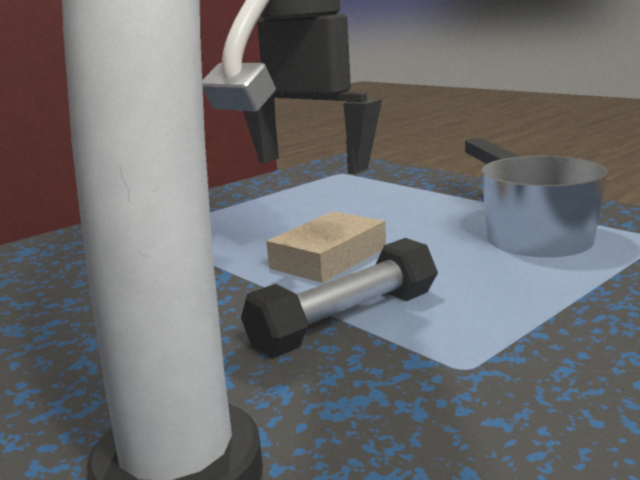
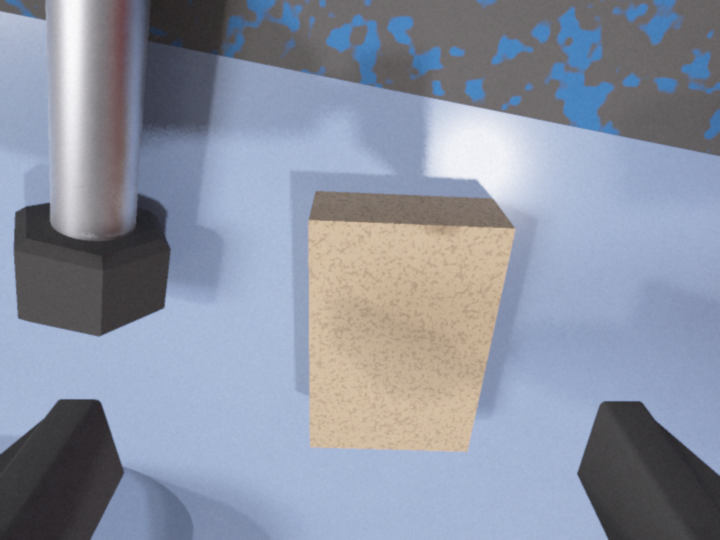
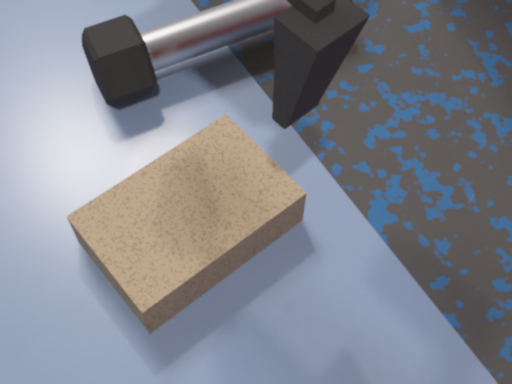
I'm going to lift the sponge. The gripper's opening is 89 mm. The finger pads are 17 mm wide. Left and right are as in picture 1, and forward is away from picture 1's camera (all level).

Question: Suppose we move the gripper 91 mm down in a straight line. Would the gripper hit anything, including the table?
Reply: Yes
